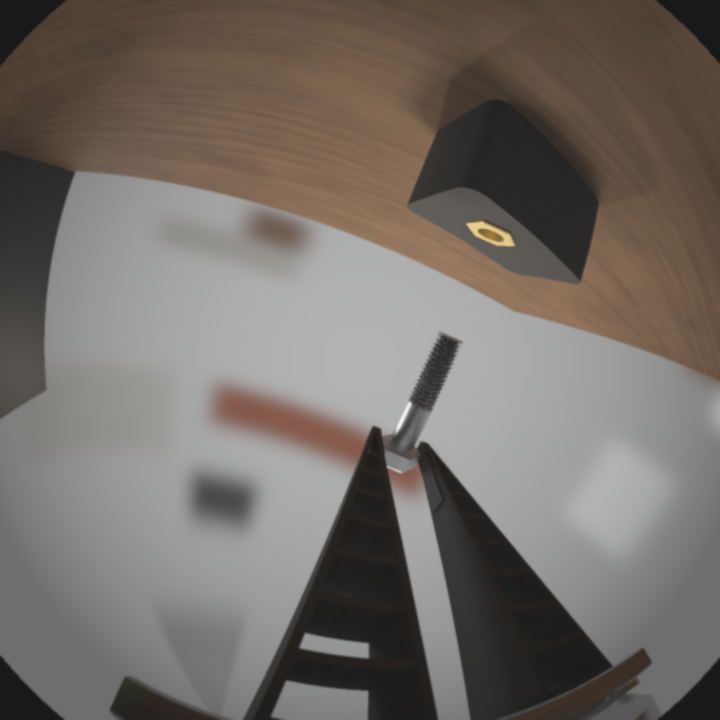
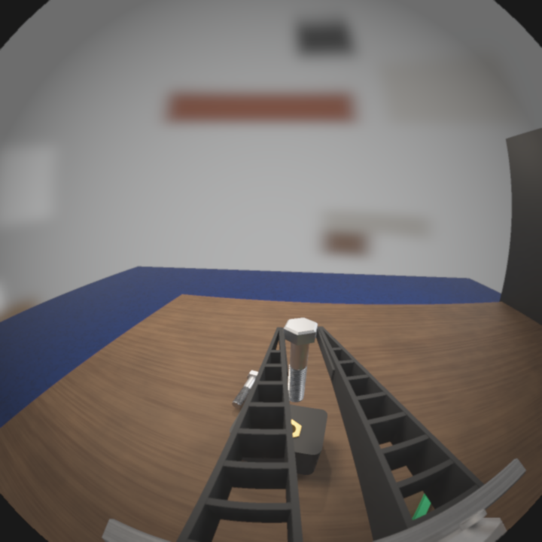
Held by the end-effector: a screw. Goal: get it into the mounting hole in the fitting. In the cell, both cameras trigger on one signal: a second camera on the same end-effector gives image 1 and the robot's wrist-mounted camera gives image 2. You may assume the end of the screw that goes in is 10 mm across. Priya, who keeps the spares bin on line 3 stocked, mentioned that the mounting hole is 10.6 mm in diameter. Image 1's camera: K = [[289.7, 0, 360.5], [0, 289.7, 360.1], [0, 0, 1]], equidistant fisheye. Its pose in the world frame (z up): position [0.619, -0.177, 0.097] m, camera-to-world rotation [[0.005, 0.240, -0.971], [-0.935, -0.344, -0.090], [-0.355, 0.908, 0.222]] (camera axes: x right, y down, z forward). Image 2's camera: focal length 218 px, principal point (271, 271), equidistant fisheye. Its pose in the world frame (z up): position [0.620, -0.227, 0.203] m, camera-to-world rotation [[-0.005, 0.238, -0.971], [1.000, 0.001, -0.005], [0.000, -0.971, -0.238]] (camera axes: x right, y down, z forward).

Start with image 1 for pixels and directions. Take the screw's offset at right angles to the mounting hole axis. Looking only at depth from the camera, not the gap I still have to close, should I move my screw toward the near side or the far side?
Toward the far side.
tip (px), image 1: (450, 336)
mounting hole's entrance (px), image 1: (490, 235)
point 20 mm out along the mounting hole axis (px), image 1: (473, 283)
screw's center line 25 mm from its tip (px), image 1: (422, 400)
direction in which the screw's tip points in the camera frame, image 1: [0.36, -0.91, -0.22]
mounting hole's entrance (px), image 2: (289, 428)
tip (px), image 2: (295, 397)
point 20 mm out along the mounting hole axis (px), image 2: (290, 413)
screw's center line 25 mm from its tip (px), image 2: (298, 367)
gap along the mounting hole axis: 41.0 mm
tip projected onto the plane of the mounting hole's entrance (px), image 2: (291, 432)
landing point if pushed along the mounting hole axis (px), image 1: (491, 231)
